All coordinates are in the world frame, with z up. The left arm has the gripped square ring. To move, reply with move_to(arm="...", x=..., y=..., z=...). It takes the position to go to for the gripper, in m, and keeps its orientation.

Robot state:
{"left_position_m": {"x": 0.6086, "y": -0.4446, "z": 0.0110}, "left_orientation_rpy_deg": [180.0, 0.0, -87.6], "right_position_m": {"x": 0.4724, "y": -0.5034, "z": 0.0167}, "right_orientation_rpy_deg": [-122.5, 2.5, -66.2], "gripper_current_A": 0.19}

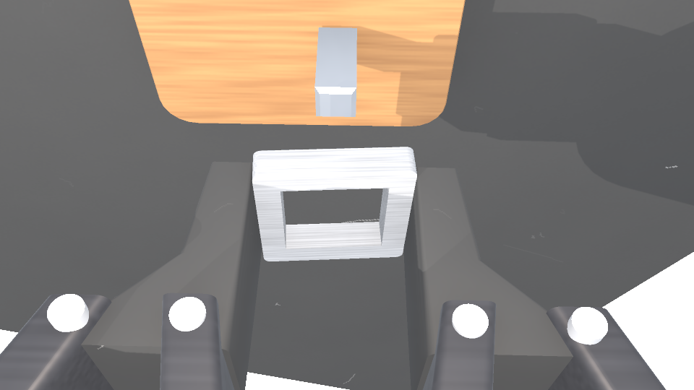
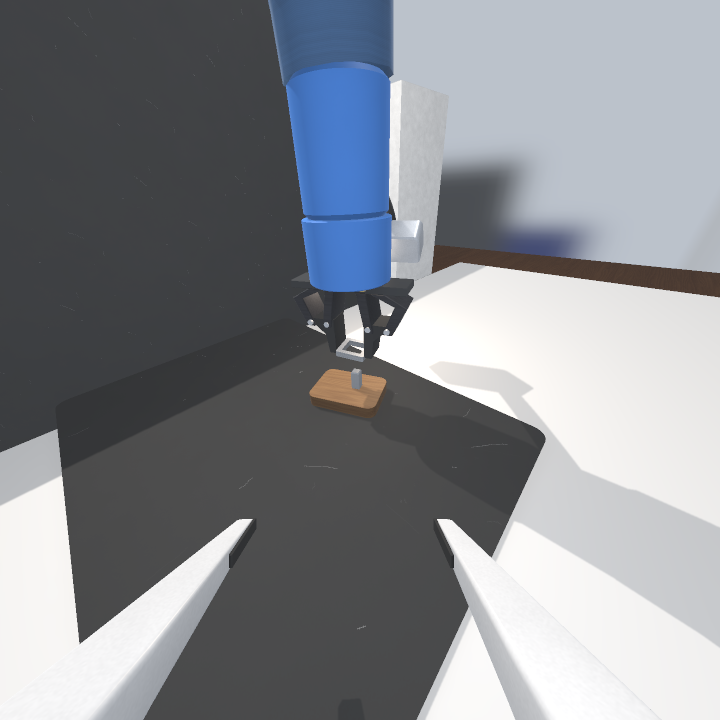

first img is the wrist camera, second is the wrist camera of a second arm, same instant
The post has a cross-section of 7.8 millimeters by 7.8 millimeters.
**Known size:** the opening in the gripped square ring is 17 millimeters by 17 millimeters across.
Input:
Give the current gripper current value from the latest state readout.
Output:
0.19 A
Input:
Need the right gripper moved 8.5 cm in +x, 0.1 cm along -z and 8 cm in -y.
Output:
move_to(arm="right", x=0.5574, y=-0.5834, z=0.0157)
